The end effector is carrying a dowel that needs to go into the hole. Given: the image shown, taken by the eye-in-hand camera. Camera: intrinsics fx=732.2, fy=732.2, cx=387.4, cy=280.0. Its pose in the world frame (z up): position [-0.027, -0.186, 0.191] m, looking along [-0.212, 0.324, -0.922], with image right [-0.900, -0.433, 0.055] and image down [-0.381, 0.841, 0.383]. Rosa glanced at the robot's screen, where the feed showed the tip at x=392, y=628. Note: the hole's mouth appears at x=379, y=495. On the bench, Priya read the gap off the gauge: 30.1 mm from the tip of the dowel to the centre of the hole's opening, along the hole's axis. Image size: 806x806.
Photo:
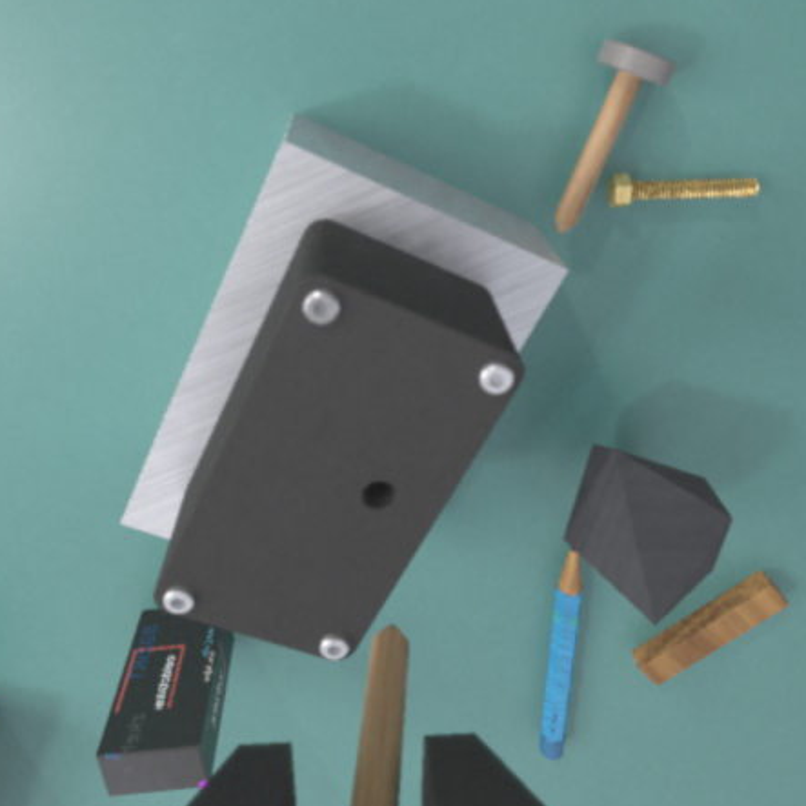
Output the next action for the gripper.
Tilt the dowel's tail end 7.4° right and 6.1° to the far side, pivoting on its tip. Move the dowel 0.7 mm left and 2.9 mm to the near side. Then push it straight in.

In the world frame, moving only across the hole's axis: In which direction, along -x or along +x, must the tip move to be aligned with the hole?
+x

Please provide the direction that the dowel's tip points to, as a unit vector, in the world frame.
[-0.16, 0.03, -0.99]

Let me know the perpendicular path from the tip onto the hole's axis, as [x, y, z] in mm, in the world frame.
[2.0, -2.3, 0.0]

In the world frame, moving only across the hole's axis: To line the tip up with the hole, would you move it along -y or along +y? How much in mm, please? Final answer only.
2.3 mm -y
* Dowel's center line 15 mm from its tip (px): x=384, y=703
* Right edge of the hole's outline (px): x=396, y=494
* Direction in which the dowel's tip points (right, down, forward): [0.08, -0.29, 0.95]
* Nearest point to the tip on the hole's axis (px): x=387, y=615
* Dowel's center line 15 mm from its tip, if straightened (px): x=398, y=711
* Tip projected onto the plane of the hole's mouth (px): x=383, y=507
